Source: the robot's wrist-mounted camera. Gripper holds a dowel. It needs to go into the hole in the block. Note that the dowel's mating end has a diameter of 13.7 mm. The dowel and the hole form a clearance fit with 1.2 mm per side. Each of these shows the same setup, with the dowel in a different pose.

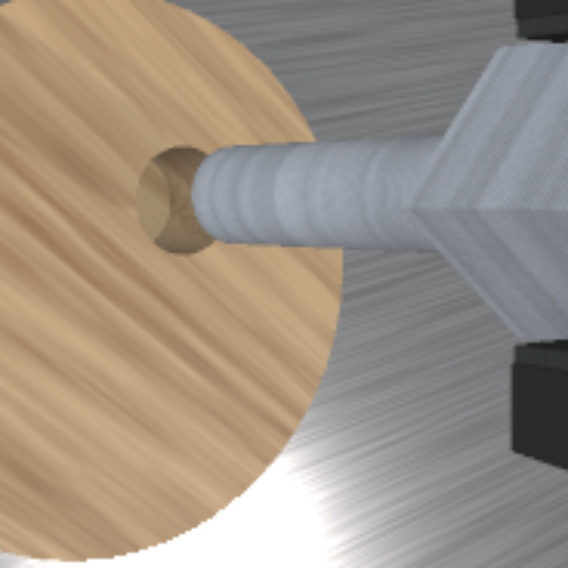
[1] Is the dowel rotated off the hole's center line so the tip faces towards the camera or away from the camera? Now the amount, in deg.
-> 0°

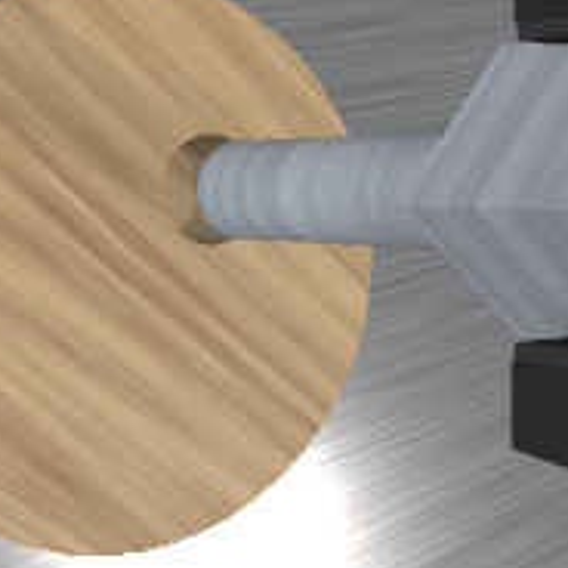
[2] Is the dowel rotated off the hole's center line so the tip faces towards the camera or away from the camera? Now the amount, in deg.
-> 0°

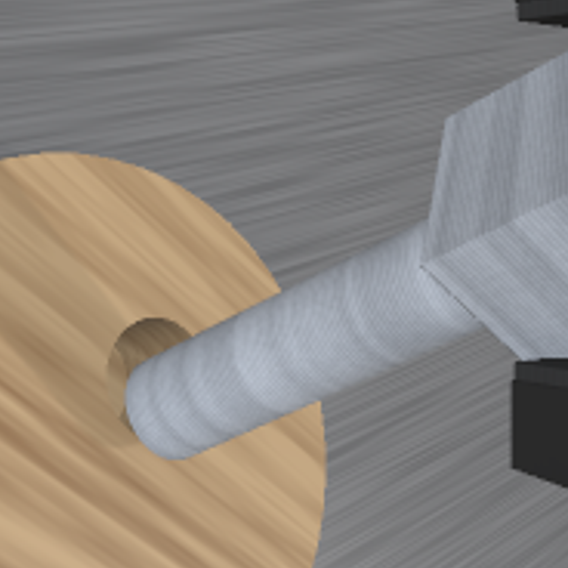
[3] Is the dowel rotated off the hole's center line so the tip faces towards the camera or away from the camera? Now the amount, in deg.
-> 6° towards

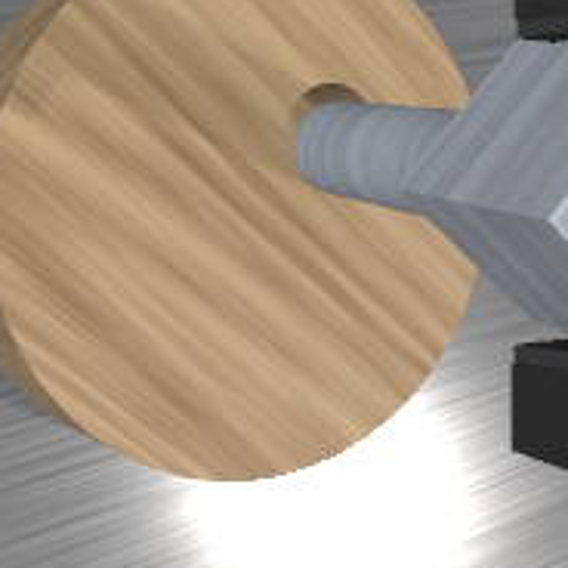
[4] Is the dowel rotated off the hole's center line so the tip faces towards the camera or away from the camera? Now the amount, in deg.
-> 8° away

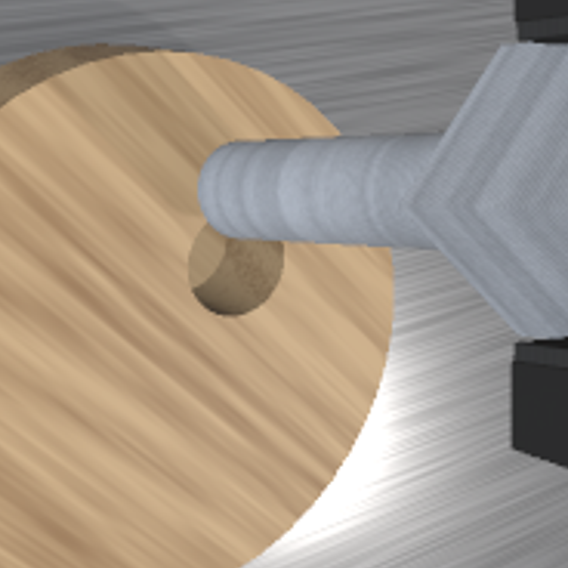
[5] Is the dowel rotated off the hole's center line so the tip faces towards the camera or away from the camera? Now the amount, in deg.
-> 0°

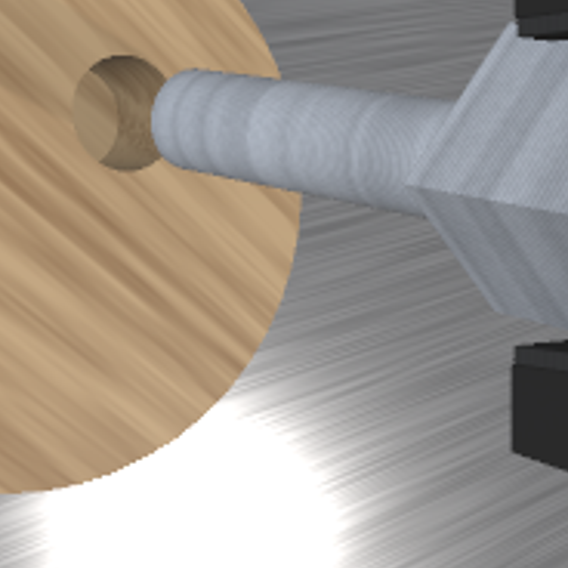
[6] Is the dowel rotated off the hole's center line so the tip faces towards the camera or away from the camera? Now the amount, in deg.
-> 7° towards

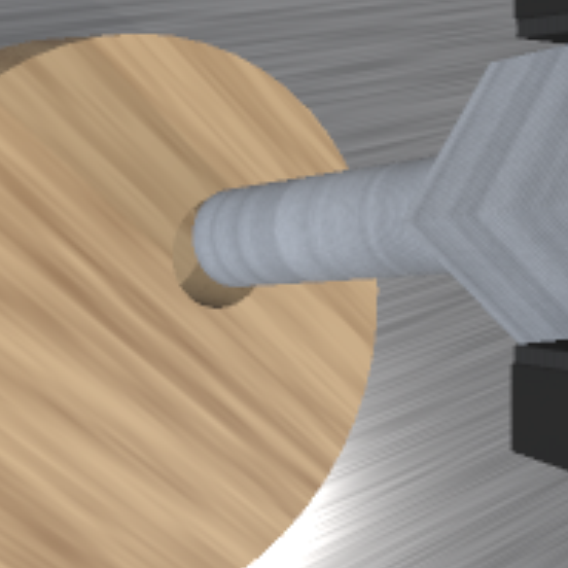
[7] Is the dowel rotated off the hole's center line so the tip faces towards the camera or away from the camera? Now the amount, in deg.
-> 2° away
